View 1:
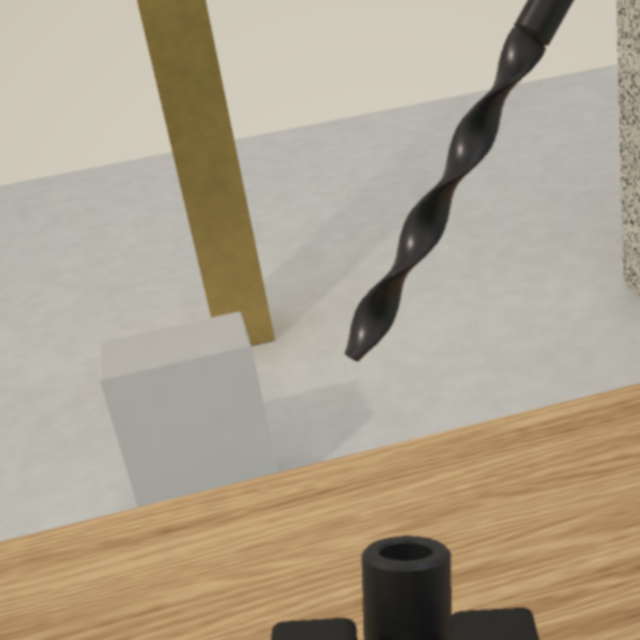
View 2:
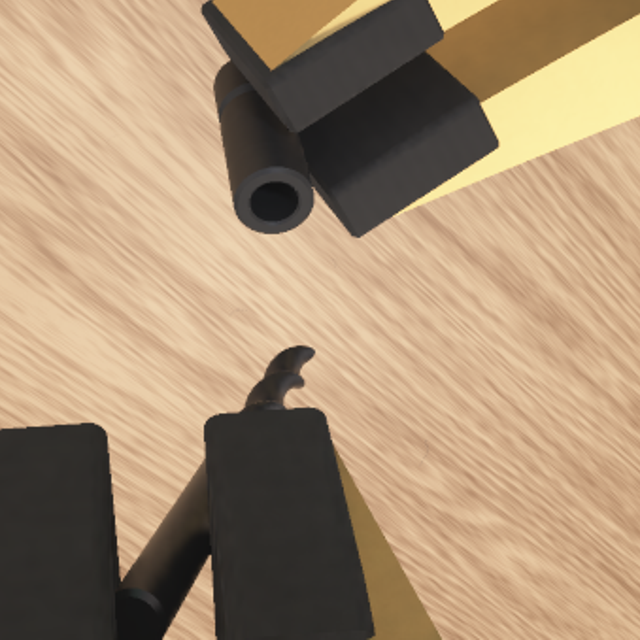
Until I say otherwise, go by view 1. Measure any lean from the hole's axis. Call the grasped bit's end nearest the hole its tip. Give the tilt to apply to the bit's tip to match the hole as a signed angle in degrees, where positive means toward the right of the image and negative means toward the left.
+30°
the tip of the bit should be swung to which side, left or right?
right
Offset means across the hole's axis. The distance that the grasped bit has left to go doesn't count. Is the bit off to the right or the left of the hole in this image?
The left
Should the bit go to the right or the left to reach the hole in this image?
The right
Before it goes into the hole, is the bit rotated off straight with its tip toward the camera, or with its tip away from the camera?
It's rotated with its tip toward the camera.
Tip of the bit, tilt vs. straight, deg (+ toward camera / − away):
4°
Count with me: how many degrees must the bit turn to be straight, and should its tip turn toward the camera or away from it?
4 degrees, away from the camera.
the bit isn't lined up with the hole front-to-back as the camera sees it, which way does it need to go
forward, toward the camera
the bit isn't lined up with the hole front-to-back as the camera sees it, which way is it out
back, away from the camera
